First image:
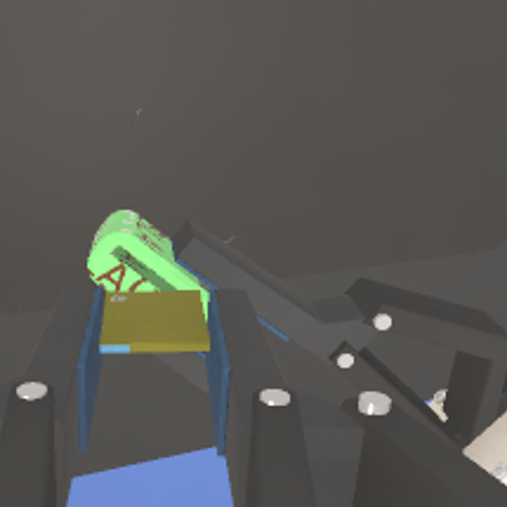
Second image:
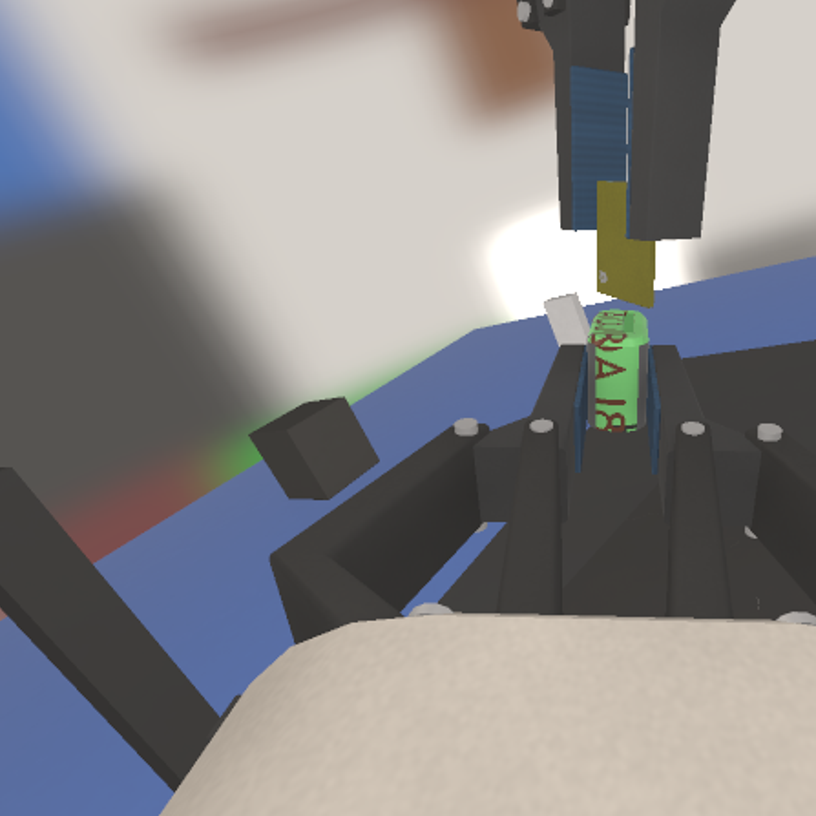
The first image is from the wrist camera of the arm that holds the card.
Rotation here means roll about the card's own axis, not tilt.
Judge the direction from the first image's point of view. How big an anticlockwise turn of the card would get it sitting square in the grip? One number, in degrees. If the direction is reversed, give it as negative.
-2
